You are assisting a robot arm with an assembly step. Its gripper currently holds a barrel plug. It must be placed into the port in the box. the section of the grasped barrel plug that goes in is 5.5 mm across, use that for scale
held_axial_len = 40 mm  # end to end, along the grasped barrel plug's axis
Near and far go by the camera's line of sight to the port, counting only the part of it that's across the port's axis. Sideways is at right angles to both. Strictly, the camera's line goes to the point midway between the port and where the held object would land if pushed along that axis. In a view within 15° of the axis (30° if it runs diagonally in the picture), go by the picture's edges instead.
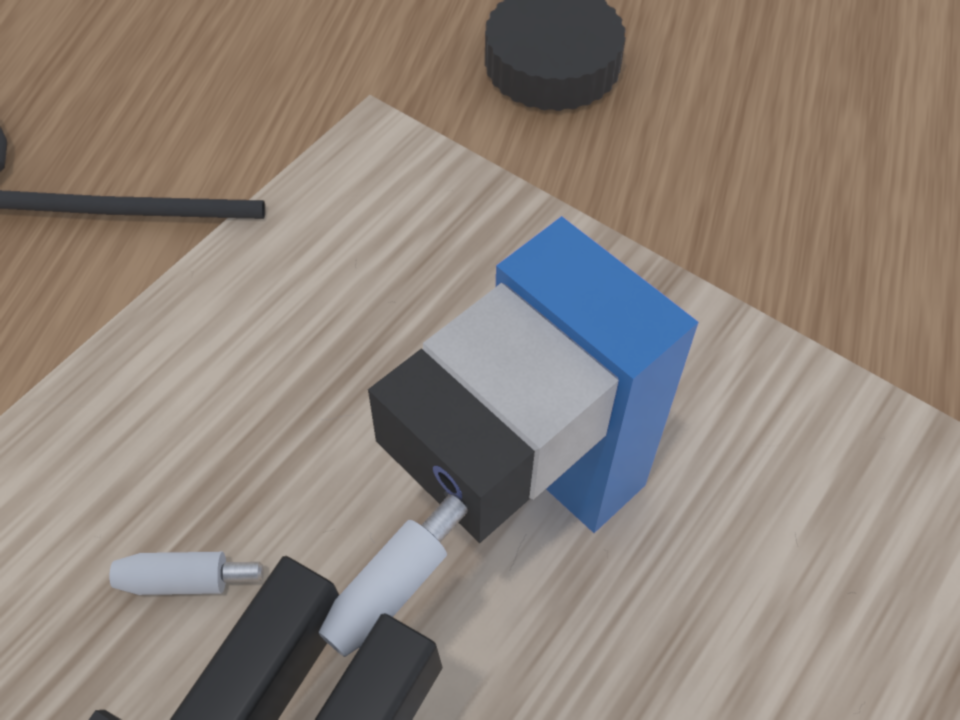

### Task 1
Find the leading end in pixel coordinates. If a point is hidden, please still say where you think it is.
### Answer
(460, 500)

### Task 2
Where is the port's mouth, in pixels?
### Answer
(447, 482)

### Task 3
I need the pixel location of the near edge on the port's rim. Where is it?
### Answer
(450, 480)

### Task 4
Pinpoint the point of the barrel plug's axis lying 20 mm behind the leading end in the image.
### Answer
(398, 569)

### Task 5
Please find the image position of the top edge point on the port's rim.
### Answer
(438, 472)

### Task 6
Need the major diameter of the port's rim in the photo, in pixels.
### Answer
28

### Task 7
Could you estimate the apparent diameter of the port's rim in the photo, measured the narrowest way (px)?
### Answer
8

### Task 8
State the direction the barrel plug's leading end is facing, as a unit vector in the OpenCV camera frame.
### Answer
[0.64, -0.68, 0.36]

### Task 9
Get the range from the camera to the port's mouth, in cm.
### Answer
22.8 cm

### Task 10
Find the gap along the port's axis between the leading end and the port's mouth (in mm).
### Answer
0.4

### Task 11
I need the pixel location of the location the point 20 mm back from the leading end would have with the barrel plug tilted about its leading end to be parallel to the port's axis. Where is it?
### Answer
(390, 560)

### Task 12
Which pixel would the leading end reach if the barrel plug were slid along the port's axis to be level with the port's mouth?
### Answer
(461, 499)

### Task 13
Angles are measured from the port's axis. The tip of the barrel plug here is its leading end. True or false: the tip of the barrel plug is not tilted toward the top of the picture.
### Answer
False

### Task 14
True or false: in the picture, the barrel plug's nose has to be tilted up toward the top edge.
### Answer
False
